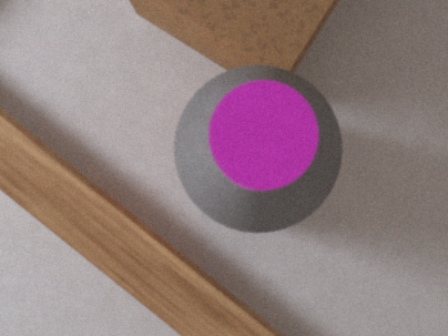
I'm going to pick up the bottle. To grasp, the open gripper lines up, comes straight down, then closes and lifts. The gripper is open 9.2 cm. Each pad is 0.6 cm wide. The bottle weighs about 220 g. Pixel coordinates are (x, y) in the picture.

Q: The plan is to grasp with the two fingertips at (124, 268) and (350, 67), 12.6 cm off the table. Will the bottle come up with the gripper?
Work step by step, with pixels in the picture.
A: Way in: clear.
The fingers overlap it by 3.1 cm from their tips.
Width at the pads: 3.7 cm
Once gripped, the pads press on it about 30° from head-on.
Weight: about 220 g
Center of mass: (255, 156), 0.1 cm horizontally from the middle of where it's gripped
The pads can hold that.
Answer: Yes
